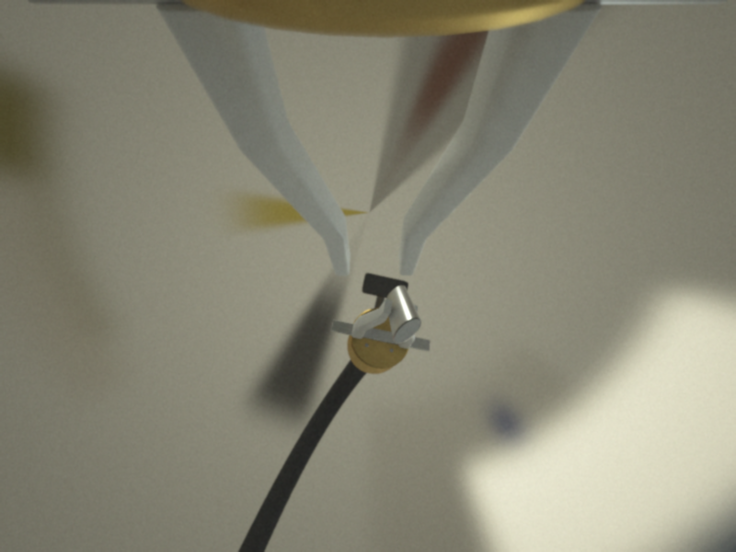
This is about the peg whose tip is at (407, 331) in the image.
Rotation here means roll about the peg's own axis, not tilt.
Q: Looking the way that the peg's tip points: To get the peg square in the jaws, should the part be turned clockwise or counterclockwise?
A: clockwise
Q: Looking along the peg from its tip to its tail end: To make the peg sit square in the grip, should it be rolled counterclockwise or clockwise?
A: counterclockwise
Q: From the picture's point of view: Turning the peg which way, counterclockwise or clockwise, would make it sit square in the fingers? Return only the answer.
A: counterclockwise
